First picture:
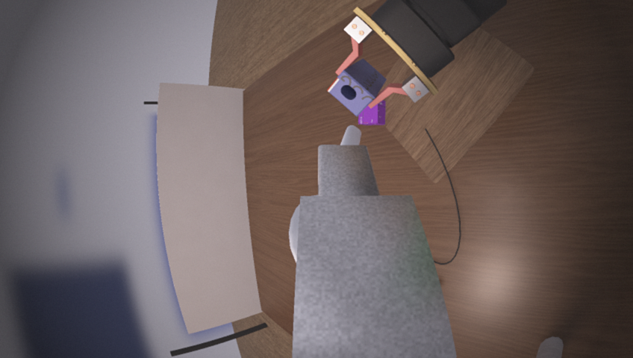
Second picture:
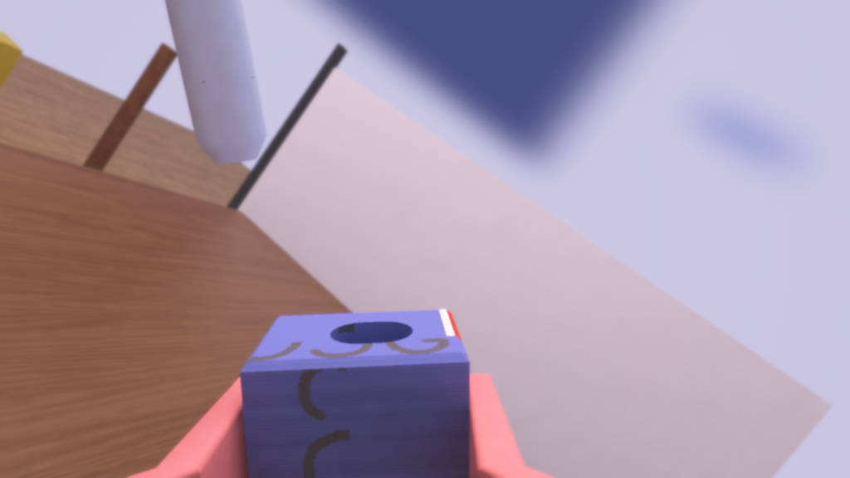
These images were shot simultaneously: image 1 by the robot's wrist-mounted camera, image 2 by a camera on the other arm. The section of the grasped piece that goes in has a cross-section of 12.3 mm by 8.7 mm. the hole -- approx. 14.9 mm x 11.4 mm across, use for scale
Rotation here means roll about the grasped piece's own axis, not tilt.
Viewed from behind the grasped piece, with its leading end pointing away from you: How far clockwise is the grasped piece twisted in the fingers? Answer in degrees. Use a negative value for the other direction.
+31
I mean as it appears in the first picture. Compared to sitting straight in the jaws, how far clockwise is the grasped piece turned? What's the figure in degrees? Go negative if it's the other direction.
+31
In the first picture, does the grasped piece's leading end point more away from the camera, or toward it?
Away
